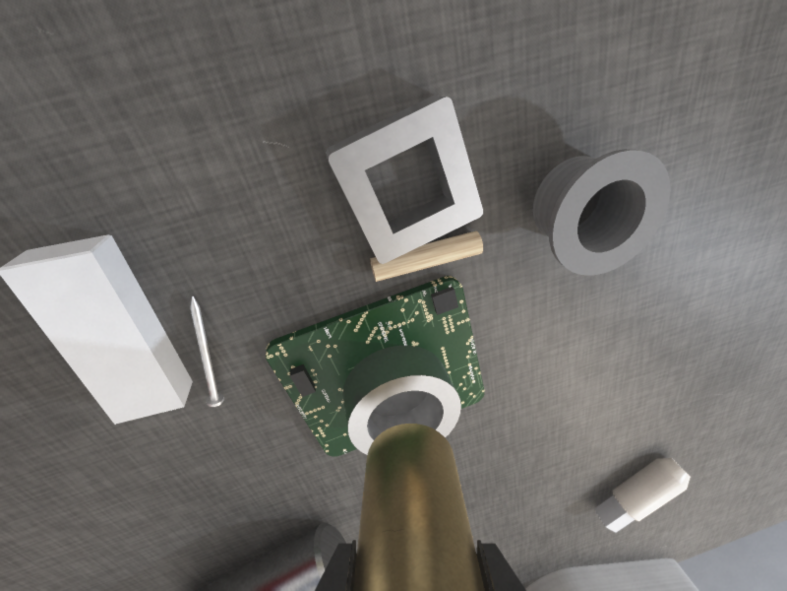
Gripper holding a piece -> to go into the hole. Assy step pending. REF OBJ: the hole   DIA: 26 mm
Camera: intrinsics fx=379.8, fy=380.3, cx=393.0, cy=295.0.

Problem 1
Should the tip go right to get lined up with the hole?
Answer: Yes

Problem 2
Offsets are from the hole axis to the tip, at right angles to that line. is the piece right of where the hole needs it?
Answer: no

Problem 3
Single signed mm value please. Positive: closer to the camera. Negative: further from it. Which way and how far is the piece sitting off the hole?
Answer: 2

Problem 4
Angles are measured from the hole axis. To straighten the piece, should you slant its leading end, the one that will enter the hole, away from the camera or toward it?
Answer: toward

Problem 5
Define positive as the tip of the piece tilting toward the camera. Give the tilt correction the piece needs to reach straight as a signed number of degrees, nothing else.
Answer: 18

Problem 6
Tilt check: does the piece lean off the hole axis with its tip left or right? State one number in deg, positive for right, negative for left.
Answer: 9
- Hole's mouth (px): (406, 420)
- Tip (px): (410, 461)
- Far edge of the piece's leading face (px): (419, 497)
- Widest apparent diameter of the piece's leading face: 87 px
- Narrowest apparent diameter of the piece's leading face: 74 px
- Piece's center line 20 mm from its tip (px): (413, 519)
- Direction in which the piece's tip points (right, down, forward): [0.00, -0.26, 0.97]
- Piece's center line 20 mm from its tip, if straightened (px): (431, 532)
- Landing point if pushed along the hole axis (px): (397, 418)
